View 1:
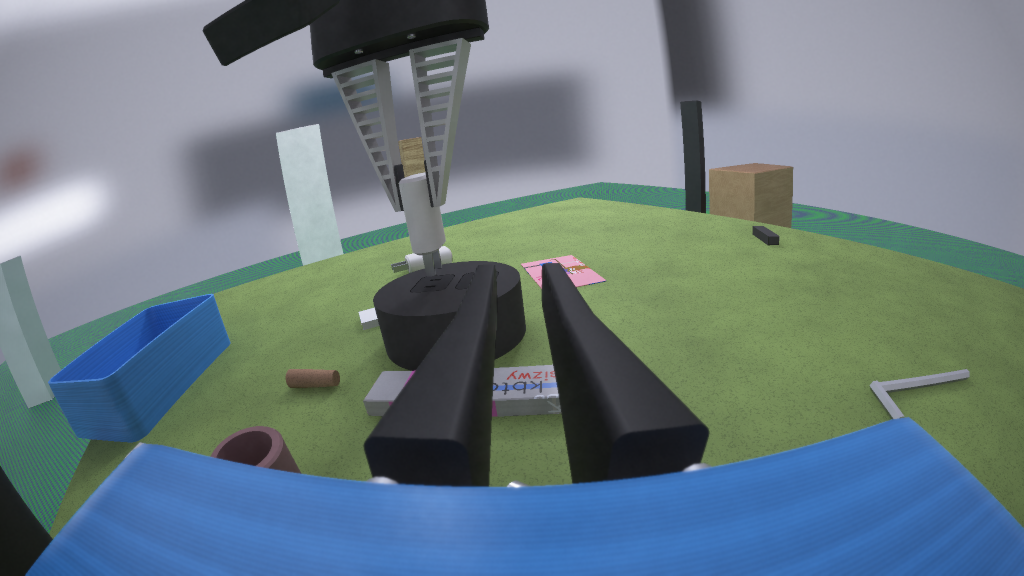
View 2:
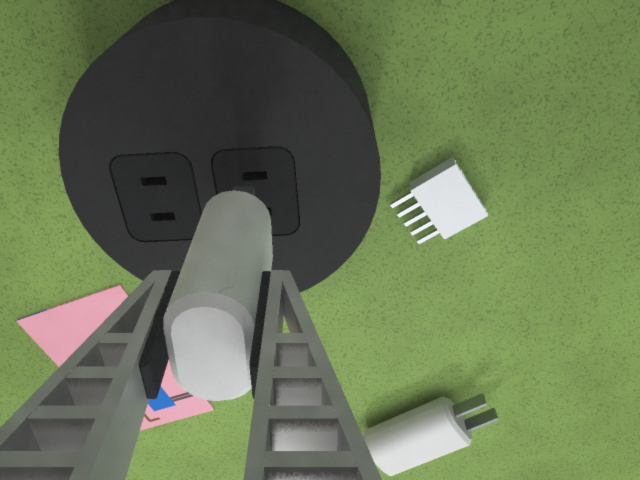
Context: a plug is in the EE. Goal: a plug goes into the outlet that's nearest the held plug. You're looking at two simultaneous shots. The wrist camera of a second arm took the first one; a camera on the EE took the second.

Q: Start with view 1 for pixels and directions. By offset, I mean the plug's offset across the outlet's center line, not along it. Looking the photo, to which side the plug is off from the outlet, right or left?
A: Right

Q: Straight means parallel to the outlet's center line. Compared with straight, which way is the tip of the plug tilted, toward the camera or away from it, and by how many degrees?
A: Away from the camera, 2°

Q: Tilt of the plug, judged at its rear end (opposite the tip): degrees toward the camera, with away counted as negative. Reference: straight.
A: 2°

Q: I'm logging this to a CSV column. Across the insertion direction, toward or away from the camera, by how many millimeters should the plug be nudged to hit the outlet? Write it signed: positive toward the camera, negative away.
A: -1

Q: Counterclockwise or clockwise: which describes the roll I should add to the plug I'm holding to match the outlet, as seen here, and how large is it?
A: Counterclockwise, 3°.
